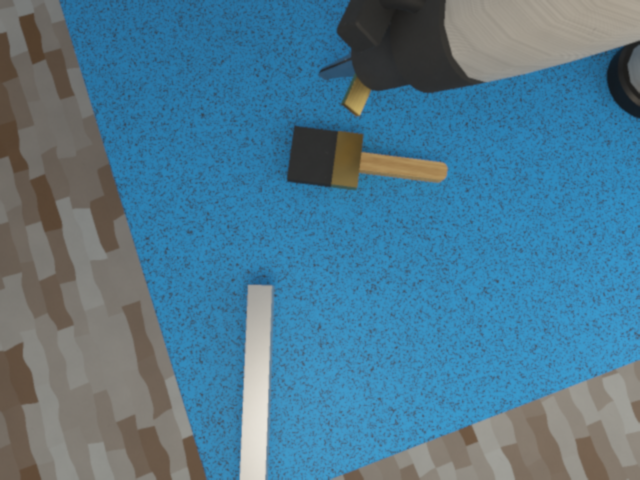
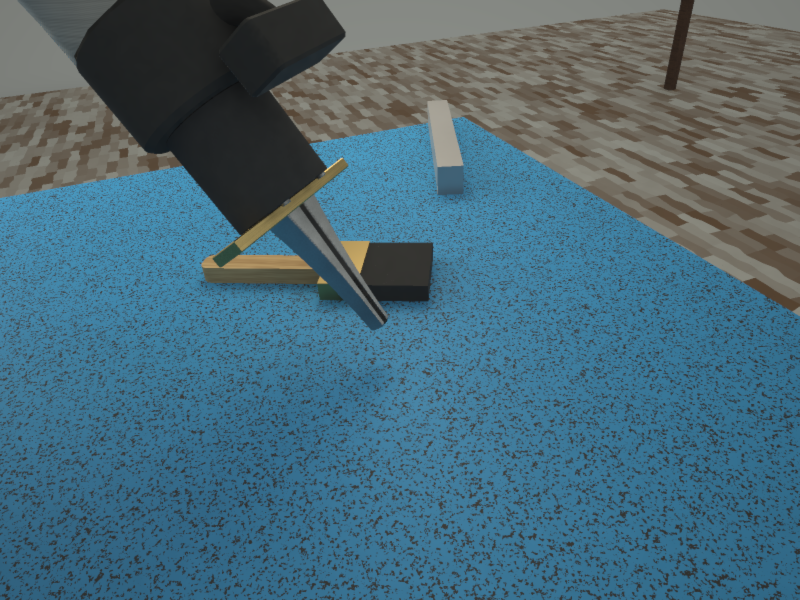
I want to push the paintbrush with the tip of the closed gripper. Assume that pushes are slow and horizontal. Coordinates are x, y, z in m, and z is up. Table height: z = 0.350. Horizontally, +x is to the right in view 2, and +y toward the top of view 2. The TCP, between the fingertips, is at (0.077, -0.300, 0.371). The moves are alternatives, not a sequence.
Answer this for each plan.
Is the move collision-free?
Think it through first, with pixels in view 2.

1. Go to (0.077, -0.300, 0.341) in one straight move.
Path of the gripper's tip: (381, 324) to (384, 367)
Height above the table: 0.021 m to -0.009 m
After 0.019 m, a finger hits the table at (378, 353).
Answer: No

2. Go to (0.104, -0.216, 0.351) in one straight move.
Path of the gripper's tip: (381, 324) to (425, 272)
Height above the table: 0.021 m to 0.001 m
After 0.050 m, a finger hits the paintbrush at (401, 285).
Answer: No
